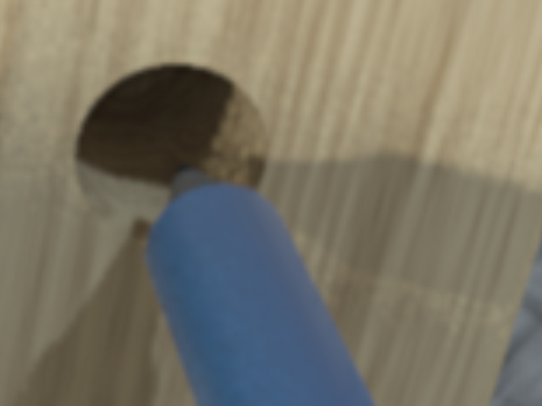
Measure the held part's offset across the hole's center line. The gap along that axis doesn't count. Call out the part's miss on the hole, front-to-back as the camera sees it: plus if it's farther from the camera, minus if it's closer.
+1.2 mm

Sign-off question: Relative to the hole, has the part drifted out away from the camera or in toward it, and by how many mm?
Out away from the camera, 1.2 mm

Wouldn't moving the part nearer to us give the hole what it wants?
Yes
